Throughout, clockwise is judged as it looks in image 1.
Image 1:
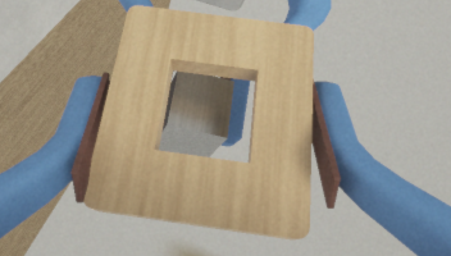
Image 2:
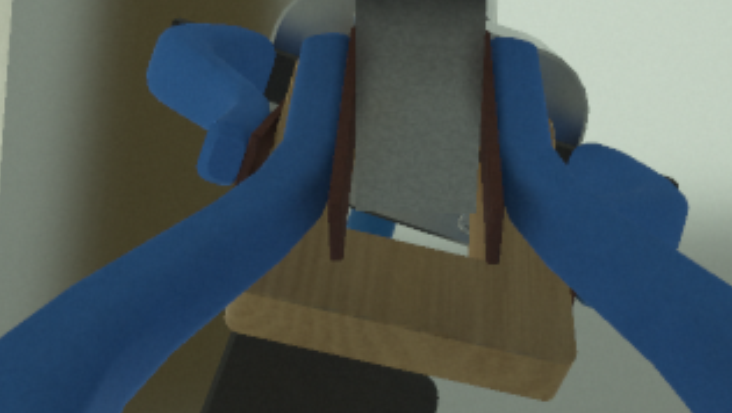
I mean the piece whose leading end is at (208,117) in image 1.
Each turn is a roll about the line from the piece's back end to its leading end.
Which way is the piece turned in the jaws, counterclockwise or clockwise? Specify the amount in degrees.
6.2° clockwise
